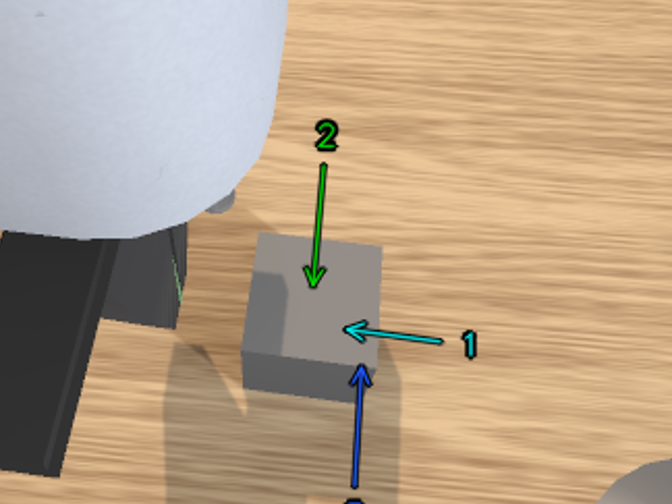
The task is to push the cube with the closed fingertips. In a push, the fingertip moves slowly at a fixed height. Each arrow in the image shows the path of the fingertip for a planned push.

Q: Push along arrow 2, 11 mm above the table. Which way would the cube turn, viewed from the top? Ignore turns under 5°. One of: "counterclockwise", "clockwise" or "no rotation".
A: no rotation
